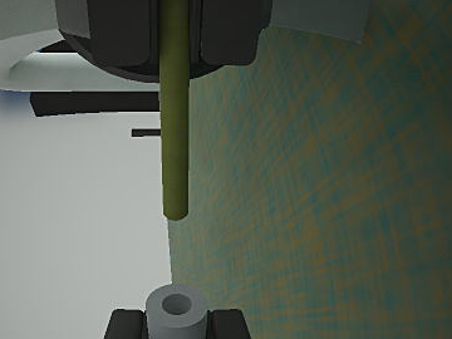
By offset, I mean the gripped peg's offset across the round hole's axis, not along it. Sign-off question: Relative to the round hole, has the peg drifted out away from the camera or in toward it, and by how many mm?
Out away from the camera, 2.3 mm
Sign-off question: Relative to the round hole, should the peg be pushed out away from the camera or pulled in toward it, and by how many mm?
In toward the camera, 2.3 mm
